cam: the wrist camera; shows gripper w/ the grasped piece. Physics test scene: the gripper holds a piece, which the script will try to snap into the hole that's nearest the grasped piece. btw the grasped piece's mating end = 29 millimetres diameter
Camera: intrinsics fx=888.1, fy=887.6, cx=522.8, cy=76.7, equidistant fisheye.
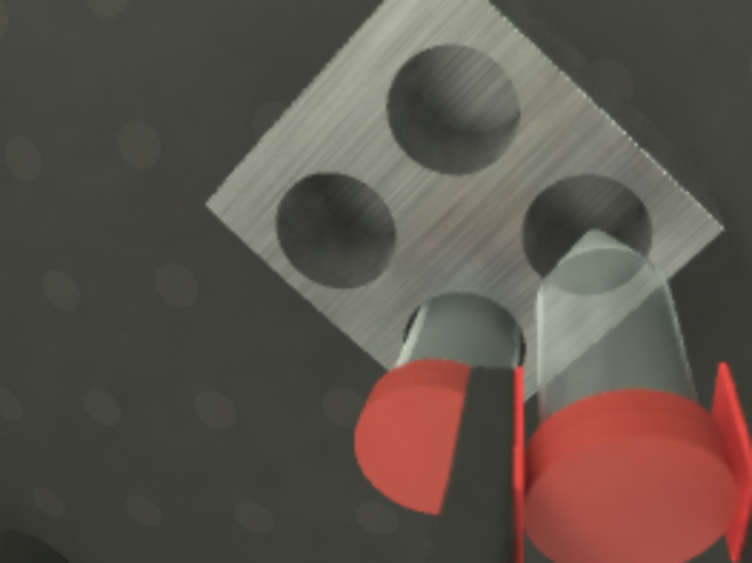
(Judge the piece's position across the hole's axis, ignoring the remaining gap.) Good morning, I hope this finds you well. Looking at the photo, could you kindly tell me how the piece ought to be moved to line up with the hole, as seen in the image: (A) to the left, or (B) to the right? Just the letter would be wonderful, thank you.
A
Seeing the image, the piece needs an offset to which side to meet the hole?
The left
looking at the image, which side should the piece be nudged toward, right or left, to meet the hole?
left
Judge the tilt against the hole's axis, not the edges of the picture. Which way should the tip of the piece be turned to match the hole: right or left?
Right
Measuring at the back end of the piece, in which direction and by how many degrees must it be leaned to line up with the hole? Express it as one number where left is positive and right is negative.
+4°
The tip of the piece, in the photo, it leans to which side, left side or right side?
left
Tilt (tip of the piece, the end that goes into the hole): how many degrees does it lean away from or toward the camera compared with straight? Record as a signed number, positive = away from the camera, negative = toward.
-8°
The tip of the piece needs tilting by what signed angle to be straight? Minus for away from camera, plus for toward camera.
-8°
